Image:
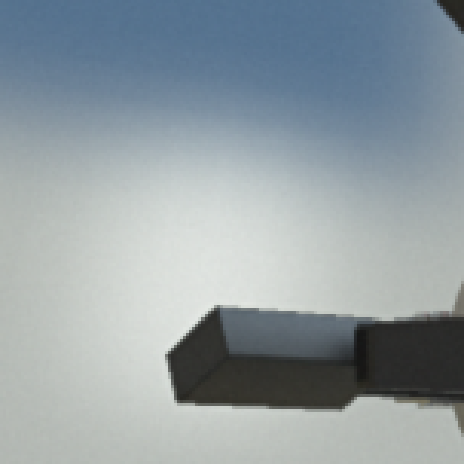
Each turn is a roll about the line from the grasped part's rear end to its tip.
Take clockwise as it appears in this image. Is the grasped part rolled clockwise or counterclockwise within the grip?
Counterclockwise

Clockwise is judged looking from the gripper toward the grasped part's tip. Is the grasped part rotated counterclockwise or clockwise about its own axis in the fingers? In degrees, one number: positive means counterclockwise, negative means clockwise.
-27

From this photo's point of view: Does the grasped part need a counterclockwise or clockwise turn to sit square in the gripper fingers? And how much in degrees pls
Clockwise, 27°

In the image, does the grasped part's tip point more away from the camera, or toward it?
Toward

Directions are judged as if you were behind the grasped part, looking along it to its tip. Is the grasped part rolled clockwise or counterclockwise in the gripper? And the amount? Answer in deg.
Clockwise, 27°
